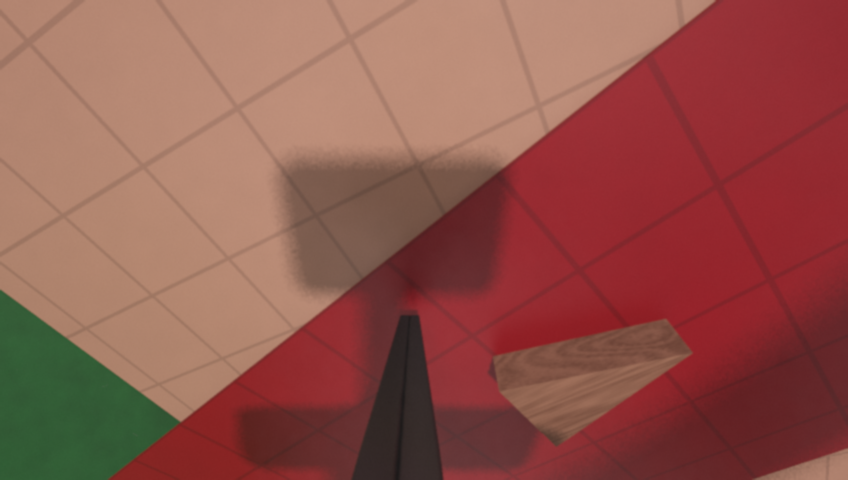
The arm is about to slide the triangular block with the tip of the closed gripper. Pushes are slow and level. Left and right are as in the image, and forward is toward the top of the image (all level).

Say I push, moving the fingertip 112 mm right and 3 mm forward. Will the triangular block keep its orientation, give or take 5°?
Yes
